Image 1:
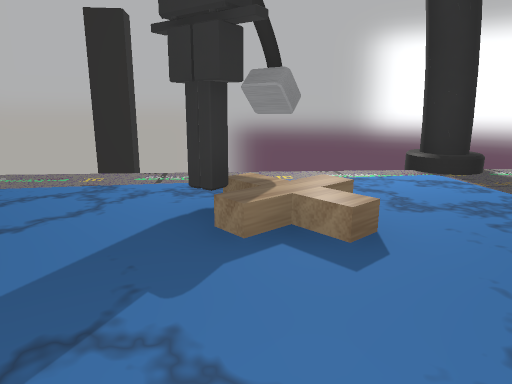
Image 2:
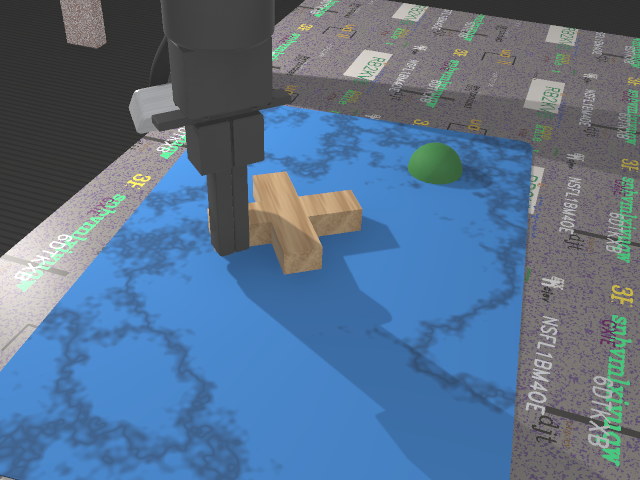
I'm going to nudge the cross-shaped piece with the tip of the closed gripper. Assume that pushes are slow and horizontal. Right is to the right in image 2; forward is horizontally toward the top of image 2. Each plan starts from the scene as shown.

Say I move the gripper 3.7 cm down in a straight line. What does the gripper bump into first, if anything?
The table

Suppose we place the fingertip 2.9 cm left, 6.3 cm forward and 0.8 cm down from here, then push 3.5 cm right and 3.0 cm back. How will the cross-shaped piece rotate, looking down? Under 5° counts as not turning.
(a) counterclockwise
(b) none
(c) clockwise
a

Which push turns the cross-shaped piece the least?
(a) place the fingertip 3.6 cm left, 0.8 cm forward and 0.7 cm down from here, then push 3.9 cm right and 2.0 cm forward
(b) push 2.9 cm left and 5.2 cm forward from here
(a)

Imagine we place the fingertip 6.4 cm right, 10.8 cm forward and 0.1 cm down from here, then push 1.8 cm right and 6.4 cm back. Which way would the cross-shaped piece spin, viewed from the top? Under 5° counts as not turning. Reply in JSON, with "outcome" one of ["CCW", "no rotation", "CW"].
{"outcome": "CW"}

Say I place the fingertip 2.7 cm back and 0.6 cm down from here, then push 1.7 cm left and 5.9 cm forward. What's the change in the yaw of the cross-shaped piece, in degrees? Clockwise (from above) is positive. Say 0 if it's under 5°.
20

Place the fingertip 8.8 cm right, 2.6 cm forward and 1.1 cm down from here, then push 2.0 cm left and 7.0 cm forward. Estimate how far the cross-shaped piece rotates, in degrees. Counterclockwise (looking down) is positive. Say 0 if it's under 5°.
49

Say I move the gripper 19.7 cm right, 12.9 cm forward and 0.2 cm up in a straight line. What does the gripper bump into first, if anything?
The cross-shaped piece

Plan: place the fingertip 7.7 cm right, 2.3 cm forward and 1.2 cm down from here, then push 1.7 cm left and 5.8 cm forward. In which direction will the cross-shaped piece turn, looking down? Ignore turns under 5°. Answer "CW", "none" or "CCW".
CCW

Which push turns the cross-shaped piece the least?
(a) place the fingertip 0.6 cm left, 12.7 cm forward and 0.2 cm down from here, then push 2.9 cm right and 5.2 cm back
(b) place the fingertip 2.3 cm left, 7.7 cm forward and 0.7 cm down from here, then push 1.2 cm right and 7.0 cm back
(a)

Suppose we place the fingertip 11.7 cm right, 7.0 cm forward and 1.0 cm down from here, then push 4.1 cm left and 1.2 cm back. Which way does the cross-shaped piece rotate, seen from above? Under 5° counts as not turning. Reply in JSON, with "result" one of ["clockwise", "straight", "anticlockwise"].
{"result": "straight"}

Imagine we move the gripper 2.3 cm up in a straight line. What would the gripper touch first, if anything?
Nothing
